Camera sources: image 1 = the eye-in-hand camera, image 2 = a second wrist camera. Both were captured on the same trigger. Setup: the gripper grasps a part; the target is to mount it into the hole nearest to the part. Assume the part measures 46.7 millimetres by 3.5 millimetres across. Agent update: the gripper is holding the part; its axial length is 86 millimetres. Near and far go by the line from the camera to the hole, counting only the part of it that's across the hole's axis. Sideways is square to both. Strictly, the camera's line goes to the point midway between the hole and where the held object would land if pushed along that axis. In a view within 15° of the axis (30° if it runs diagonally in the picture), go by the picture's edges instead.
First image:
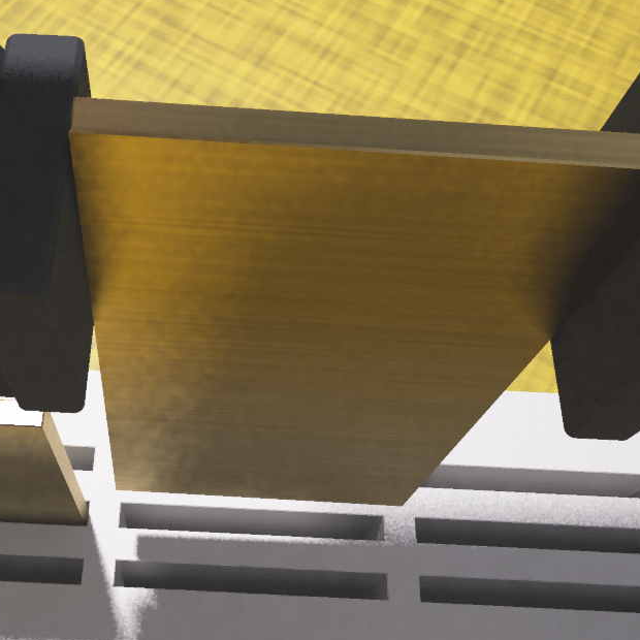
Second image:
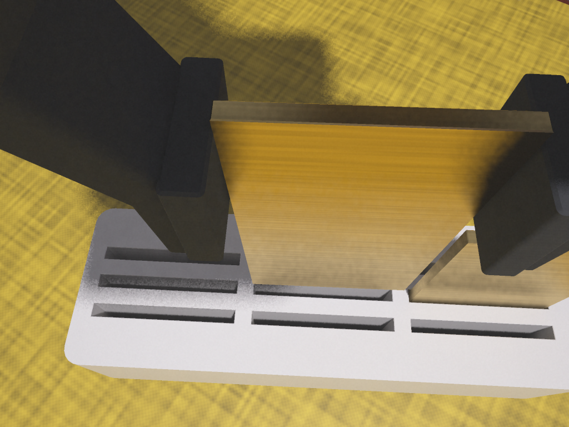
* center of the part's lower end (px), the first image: (259, 488)
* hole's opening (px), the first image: (252, 521)
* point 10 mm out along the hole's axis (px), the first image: (256, 507)
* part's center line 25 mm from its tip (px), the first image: (279, 432)
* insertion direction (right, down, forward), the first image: [-0.02, 0.44, 0.90]
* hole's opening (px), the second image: (323, 291)
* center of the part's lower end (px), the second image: (328, 281)
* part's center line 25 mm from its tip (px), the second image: (336, 256)
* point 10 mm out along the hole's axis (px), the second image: (326, 282)
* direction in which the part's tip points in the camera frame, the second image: [0.01, 0.41, 0.91]
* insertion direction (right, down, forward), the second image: [-0.02, 0.44, 0.90]
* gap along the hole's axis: 16 mm
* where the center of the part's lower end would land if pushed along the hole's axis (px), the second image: (323, 296)
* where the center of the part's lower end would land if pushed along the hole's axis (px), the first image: (251, 512)
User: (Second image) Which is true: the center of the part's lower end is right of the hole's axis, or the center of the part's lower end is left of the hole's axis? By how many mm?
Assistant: 1 mm right
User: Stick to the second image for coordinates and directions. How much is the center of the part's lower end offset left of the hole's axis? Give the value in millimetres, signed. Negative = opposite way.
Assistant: -1
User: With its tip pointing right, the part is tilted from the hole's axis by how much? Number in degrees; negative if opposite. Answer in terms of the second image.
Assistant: +0.5
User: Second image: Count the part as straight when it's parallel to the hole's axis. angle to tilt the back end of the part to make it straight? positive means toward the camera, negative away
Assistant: -2.8°
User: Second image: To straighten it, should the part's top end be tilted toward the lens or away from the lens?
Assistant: Away from the lens, 2.8 degrees.
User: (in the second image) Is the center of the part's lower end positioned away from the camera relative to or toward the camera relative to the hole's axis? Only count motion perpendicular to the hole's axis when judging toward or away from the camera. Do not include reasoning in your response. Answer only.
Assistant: toward
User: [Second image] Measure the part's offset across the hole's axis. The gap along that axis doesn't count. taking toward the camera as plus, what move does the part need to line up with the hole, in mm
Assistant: -2 mm
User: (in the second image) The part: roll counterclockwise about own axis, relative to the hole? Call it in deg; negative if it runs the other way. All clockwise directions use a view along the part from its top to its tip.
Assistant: 0.0
